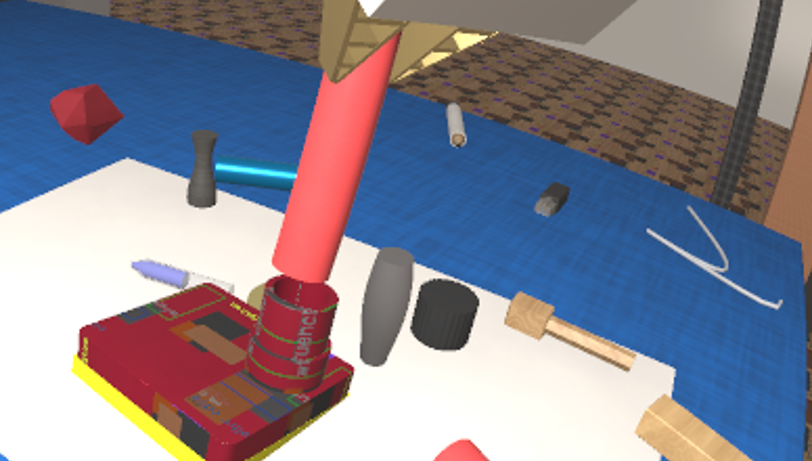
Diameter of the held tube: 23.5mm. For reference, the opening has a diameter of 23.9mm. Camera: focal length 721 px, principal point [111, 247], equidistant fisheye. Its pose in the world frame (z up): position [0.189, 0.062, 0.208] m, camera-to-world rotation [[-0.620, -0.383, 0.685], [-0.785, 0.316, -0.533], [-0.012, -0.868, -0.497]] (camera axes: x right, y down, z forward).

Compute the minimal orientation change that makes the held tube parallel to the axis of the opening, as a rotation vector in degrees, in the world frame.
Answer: [-7, 2, 0]
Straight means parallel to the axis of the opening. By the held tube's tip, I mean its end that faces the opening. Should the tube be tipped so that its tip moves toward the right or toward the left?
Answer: Its tip should move toward the right.
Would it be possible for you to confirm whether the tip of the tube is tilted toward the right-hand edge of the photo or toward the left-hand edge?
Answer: It is tilted toward the left-hand edge.
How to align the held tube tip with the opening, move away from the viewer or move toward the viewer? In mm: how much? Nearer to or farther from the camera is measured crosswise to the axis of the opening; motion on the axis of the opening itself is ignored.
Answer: Away, 4.3 mm
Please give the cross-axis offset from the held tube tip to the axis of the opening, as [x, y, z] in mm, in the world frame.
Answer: [0.2, -4.9, -0.5]
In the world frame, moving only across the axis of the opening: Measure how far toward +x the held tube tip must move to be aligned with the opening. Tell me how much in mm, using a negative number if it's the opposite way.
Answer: 0.2
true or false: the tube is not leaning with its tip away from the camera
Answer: true
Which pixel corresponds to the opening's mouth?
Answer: [302, 291]
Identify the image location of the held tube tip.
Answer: [300, 268]
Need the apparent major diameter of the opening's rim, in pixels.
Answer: 59 px
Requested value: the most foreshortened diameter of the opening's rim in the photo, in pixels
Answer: 28 px
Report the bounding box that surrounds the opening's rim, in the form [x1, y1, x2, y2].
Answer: [272, 277, 331, 307]
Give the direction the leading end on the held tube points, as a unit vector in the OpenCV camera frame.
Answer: [-0.19, 0.90, 0.39]
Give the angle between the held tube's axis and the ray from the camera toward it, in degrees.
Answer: 69°
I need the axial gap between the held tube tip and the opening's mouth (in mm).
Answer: 11.7 mm
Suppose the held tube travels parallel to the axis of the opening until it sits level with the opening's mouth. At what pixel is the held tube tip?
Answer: [294, 295]
